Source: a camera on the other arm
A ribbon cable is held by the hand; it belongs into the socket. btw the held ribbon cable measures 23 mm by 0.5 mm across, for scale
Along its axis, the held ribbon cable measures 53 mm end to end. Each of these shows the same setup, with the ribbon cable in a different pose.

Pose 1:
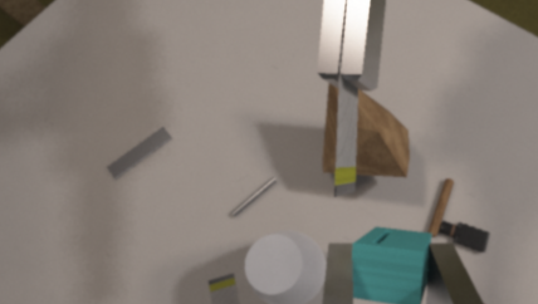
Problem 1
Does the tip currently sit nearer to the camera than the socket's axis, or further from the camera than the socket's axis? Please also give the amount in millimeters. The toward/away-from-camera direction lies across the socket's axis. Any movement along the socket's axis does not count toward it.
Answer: 12.4 mm further
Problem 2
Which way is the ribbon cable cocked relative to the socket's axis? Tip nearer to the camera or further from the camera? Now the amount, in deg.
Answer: 1° further
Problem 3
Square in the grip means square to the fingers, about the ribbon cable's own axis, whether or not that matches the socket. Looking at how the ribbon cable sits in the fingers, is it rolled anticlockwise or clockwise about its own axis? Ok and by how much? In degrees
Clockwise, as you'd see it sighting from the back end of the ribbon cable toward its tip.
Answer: 0°
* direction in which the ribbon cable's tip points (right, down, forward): [-0.04, 1.00, -0.03]

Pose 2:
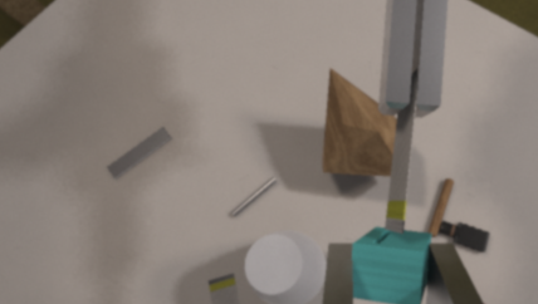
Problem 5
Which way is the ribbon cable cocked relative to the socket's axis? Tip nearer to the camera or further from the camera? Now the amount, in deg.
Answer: 8° nearer
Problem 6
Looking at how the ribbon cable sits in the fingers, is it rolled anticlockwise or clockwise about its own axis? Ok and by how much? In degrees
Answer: 6° anticlockwise
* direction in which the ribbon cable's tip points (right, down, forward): [-0.12, 0.98, -0.16]

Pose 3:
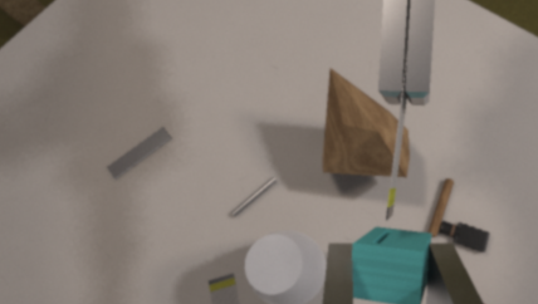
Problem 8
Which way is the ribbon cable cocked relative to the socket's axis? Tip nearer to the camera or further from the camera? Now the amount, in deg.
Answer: 3° nearer
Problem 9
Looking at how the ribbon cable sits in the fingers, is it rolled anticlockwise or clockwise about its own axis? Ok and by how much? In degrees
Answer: 0°
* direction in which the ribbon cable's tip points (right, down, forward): [-0.13, 0.99, -0.08]

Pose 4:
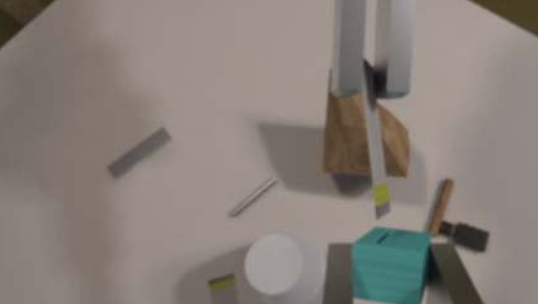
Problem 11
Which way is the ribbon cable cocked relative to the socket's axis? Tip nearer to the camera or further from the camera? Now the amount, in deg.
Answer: 2° nearer
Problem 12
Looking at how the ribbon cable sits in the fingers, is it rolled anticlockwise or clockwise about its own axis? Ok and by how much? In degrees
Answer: 24° clockwise
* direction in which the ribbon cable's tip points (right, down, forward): [0.11, 0.99, -0.09]

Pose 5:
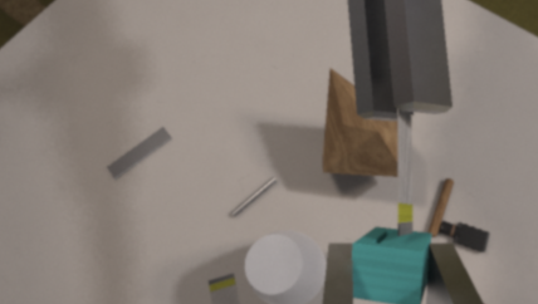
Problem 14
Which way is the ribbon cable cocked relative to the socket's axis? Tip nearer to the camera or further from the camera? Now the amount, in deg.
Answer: 7° nearer
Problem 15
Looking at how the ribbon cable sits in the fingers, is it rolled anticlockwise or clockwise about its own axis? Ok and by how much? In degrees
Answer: 26° anticlockwise
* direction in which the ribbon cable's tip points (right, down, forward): [-0.01, 0.99, -0.16]

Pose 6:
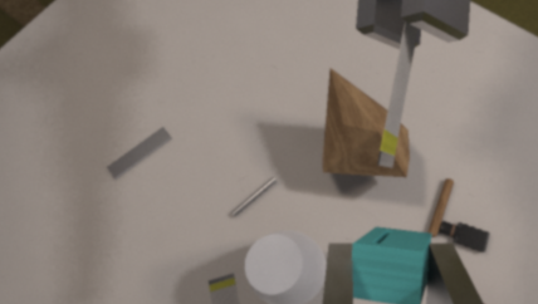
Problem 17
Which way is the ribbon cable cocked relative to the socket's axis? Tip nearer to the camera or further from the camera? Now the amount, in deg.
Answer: 1° nearer
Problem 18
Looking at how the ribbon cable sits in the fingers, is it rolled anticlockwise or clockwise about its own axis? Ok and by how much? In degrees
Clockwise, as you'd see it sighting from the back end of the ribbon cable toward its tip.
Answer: 31° anticlockwise
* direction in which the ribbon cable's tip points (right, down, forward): [-0.19, 0.98, -0.04]

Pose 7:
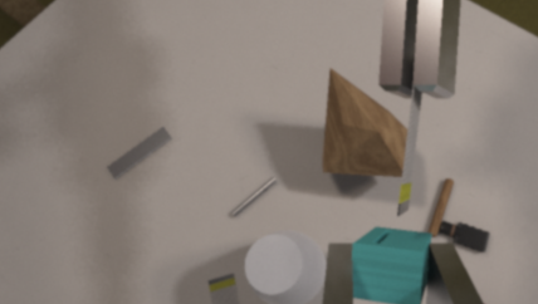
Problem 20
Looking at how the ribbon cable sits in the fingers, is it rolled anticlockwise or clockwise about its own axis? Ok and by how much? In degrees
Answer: 11° anticlockwise
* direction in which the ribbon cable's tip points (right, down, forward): [-0.12, 0.99, -0.03]

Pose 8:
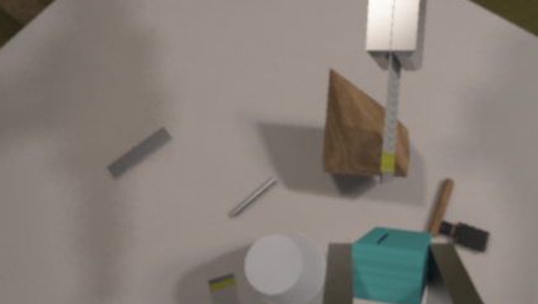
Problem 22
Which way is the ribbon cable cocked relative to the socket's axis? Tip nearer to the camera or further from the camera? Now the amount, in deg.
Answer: 0°
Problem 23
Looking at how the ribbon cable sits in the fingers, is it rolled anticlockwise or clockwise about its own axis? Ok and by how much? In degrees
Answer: 0°
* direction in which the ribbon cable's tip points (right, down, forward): [-0.08, 1.00, -0.04]
